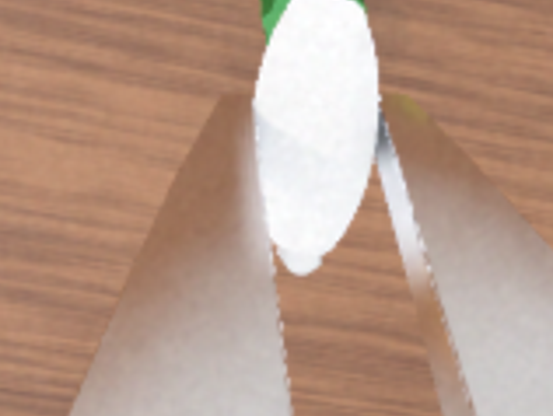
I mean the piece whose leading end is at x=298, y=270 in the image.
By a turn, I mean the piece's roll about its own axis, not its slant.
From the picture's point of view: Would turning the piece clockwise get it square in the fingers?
no

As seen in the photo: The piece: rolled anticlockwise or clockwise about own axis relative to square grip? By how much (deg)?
clockwise, 17 degrees

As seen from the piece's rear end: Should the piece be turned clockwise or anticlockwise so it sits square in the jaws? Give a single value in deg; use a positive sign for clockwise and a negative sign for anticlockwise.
-17
